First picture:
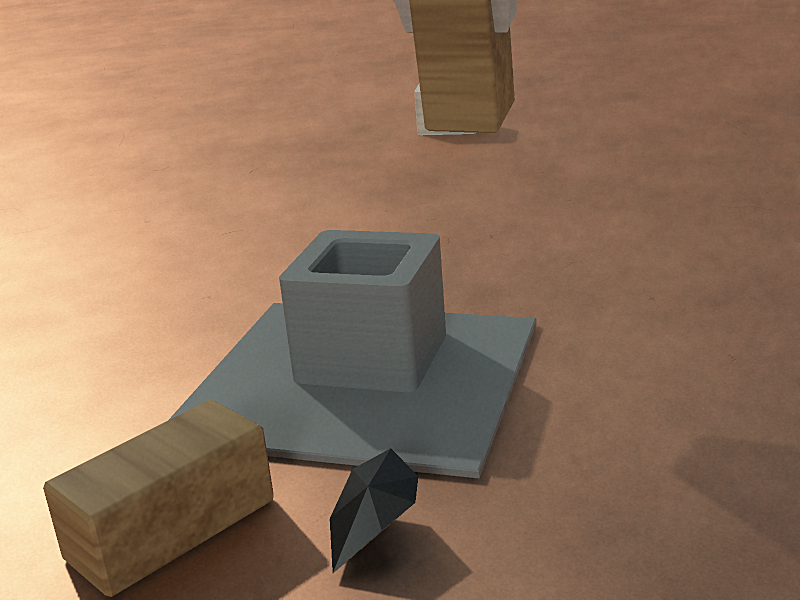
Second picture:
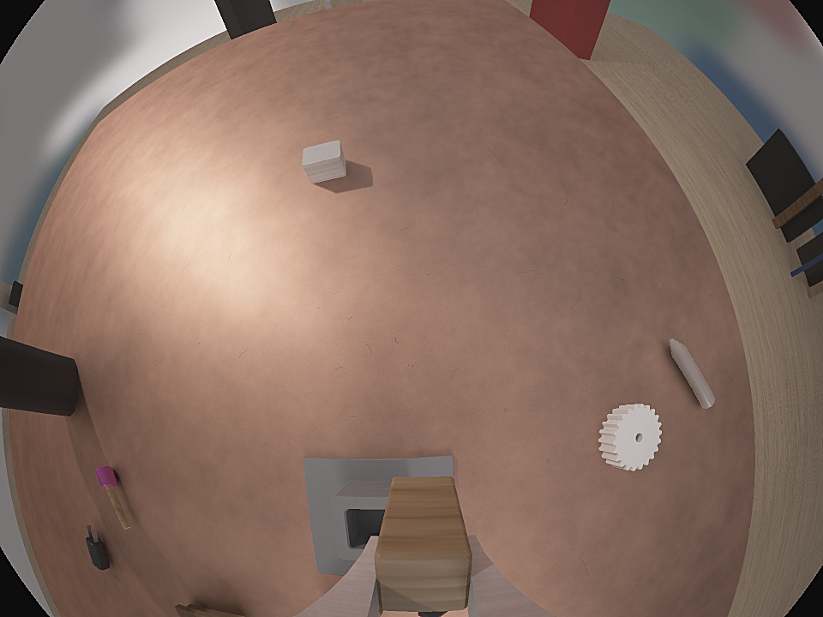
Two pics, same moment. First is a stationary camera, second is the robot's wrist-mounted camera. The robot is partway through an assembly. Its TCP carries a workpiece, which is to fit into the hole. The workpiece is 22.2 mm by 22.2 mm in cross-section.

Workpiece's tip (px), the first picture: (470,116)
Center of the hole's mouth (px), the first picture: (361,256)
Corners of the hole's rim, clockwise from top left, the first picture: (336,239), (412,241), (389,274), (308,270)
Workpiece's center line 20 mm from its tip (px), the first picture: (464,52)
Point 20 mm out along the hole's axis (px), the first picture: (355,191)
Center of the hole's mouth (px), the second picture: (370,530)
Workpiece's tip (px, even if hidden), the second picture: (423,501)
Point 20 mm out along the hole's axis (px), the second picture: (363,547)
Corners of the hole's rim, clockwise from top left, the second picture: (345,509), (393,510), (396,550), (349,549)
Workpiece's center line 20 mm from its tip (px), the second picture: (423,529)
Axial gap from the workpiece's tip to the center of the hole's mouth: 34.0 mm
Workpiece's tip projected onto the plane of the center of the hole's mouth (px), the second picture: (423,479)
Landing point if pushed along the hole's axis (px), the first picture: (475,223)
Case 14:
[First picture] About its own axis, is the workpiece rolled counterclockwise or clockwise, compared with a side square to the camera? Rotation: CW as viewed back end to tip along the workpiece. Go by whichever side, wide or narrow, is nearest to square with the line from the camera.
Clockwise
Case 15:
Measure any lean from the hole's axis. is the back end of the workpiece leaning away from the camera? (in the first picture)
no
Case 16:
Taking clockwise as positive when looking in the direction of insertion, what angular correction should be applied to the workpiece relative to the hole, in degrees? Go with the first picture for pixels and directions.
-3.3°
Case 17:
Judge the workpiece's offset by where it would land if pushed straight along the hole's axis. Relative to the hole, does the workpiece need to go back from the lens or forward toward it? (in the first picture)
Forward toward the lens, 19.0 mm.
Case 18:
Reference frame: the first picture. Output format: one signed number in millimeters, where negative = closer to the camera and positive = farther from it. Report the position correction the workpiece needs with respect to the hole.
-19.0
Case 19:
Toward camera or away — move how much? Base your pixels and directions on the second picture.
35.7 mm away from the camera.
